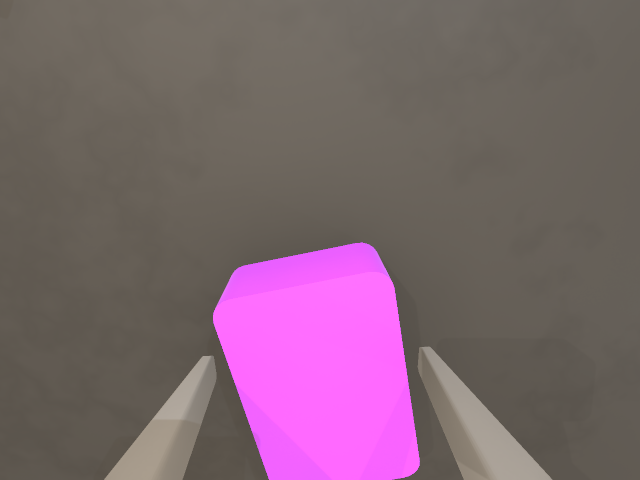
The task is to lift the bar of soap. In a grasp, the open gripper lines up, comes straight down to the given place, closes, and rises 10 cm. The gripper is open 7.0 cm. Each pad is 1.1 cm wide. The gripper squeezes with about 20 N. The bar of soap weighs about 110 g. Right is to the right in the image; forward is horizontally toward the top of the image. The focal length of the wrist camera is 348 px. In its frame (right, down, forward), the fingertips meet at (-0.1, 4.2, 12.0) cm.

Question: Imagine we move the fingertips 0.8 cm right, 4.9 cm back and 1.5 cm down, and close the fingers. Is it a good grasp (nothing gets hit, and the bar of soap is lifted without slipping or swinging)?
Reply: Yes.
